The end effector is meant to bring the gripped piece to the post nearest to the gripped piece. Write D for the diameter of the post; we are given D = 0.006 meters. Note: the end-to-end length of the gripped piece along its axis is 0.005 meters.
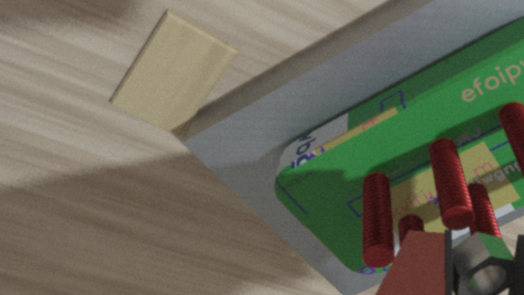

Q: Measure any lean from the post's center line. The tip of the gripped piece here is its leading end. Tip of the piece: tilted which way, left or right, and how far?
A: 13° to the left

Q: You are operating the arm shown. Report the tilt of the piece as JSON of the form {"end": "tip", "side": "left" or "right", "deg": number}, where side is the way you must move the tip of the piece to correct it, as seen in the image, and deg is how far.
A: {"end": "tip", "side": "right", "deg": 13}

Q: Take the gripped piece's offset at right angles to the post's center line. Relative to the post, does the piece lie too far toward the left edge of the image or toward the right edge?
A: It lies too far toward the right edge.

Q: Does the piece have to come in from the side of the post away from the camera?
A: Yes

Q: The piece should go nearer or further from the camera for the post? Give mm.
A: Nearer, 3 mm.
